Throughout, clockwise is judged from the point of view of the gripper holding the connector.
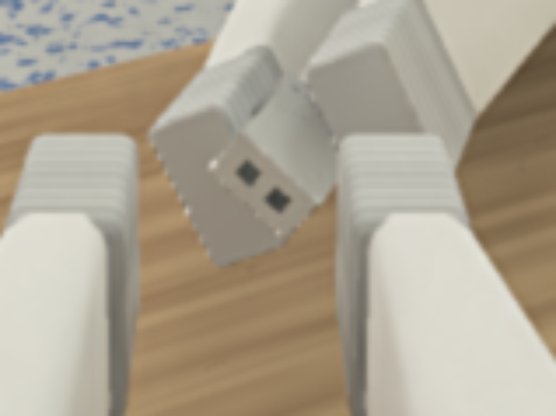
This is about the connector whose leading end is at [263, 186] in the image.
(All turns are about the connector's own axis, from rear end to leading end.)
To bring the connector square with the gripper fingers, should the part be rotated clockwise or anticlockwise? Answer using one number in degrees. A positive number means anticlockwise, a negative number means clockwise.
24
